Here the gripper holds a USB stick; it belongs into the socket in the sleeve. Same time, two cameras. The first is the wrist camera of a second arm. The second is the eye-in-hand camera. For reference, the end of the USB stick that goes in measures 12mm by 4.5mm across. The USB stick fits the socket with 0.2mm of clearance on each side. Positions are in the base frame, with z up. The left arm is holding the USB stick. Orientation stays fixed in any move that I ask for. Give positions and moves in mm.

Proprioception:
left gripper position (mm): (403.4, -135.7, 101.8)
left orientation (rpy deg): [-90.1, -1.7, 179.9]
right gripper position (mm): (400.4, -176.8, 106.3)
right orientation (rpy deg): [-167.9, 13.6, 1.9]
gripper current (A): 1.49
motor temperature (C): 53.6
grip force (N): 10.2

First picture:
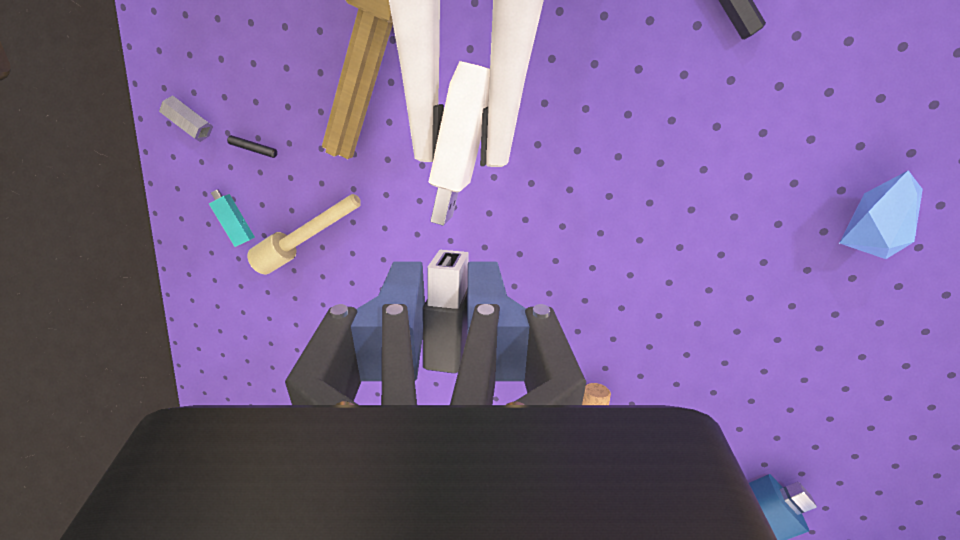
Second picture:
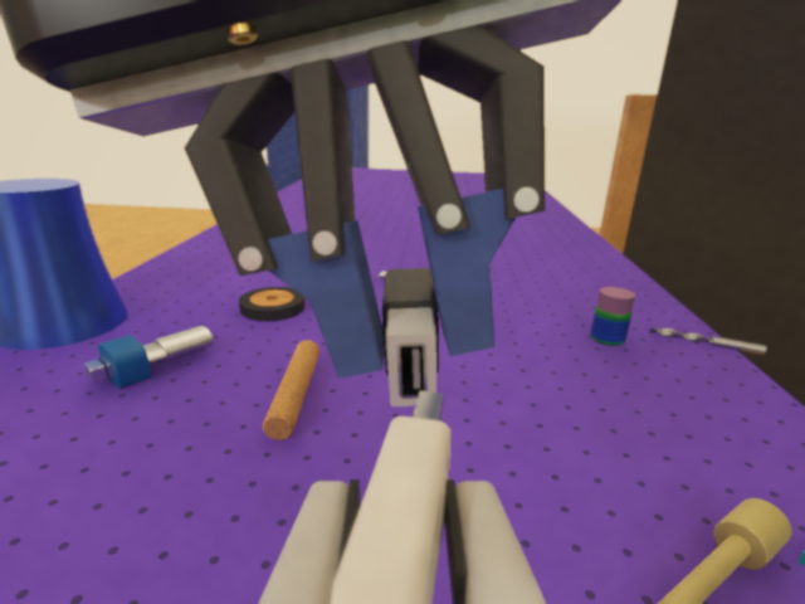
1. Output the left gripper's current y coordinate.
-135.7

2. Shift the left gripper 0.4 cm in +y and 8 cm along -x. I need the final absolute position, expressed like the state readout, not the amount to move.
(323.4, -131.7, 101.8)
